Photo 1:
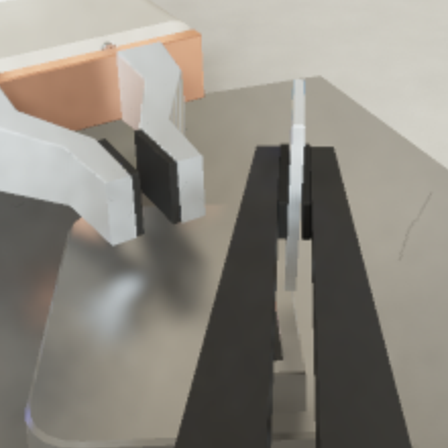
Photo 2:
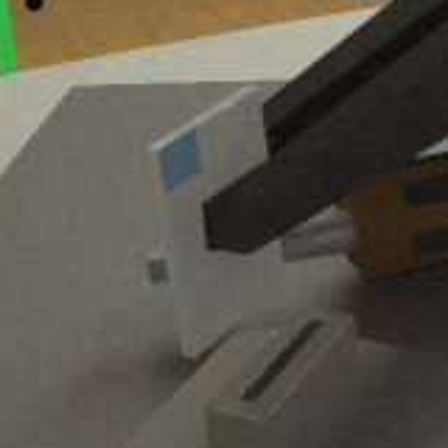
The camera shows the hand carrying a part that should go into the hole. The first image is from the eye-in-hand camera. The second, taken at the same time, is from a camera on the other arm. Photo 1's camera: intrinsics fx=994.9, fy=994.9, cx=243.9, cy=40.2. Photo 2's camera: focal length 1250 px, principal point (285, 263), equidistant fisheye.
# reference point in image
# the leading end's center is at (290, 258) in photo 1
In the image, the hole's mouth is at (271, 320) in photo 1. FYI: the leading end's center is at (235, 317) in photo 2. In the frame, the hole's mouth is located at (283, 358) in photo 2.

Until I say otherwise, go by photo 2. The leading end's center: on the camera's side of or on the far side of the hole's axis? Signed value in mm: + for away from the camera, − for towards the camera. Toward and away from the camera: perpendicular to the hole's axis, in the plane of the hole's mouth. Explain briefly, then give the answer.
Photo 2: leading end at (235, 317), hole at (283, 358)
Photo 1: leading end at (290, 258), hole at (271, 320)
Let g be the gap along the axis, d the offset away from photo 2's camera, and s the offset to the right in photo 2
s ≈ -6.5 mm
In photo 2 it looks 6.5 mm out along the axis: 0.85 g + 0.53 d + 0.01 s = 6.5
In photo 1 it looks 11.4 mm out along the axis: 0.83 g - 0.46 d - 0.31 s = 11.4
Solving: g = 9.6 mm, d = -3.0 mm
So: -3.0
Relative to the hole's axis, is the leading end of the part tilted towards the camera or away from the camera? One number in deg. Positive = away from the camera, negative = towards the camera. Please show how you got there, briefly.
If it were straight, the part would be seen about 60° from end-on
It's seen about 60° from end-on
Its rear end leans 60 - 60 = 0°
So: 0
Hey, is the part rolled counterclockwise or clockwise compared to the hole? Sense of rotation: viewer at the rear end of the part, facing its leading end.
clockwise
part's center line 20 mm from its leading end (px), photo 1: (295, 161)
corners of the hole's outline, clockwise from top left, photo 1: (260, 284), (272, 284), (283, 359), (269, 360)
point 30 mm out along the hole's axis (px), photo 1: (270, 175)
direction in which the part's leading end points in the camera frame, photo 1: [-0.03, 0.96, 0.29]
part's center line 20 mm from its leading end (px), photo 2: (216, 195)
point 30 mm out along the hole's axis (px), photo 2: (268, 179)
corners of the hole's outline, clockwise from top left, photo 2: (309, 318), (323, 321), (253, 401), (238, 398)
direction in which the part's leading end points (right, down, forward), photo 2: [0.12, 0.88, 0.46]
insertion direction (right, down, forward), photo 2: [0.07, 0.88, 0.47]
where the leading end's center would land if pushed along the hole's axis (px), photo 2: (241, 372)
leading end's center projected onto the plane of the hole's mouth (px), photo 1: (290, 301)
